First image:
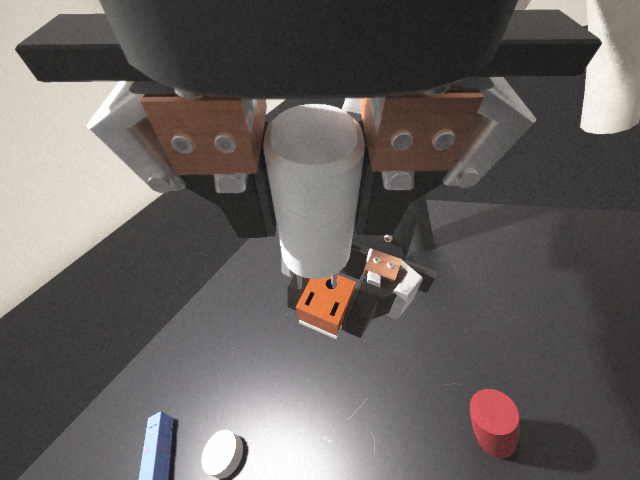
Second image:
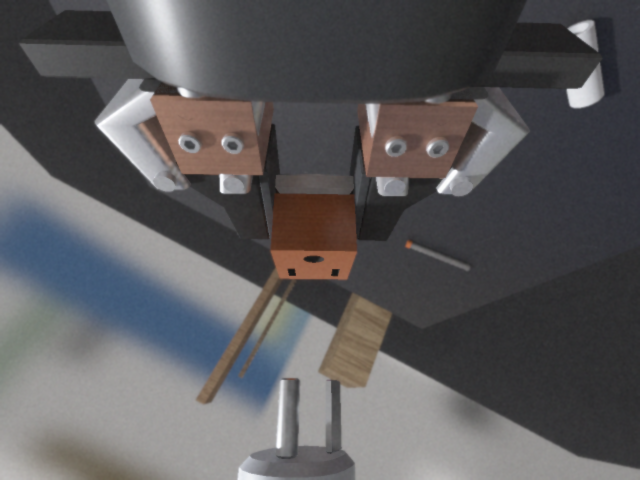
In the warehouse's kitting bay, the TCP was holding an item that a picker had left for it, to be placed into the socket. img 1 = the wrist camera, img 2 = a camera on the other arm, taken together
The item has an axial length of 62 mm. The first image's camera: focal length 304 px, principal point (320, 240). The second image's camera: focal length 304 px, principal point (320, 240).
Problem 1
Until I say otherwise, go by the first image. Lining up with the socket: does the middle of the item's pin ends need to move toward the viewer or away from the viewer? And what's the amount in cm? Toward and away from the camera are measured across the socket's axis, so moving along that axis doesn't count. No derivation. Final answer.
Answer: 0.2 cm away

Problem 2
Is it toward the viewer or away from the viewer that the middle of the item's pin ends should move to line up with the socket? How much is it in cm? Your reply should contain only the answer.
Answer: 0.2 cm away

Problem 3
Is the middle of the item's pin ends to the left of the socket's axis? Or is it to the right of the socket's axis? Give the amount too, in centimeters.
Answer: 0.4 cm left

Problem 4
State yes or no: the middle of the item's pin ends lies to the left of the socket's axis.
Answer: yes

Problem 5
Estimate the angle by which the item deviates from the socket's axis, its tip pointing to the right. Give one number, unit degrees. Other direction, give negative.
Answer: -1

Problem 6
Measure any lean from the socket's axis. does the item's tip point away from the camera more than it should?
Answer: no

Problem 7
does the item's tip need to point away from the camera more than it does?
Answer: yes

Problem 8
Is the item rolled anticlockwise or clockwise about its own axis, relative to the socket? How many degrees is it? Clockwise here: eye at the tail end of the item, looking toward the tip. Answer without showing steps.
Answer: 26° anticlockwise

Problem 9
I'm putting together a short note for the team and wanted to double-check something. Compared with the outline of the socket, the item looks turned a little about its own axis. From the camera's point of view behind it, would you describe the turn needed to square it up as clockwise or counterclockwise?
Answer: Clockwise
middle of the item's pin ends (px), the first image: (316, 269)
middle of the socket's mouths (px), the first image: (326, 294)
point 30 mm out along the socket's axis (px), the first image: (326, 263)
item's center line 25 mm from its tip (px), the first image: (315, 230)
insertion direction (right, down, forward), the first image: [0.02, 0.56, 0.83]
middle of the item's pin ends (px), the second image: (301, 379)
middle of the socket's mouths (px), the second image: (313, 266)
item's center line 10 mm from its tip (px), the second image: (300, 426)
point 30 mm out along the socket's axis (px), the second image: (312, 386)
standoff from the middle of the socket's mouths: 2.8 cm
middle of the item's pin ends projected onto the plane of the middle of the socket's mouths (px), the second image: (304, 270)
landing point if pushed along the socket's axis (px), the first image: (318, 298)
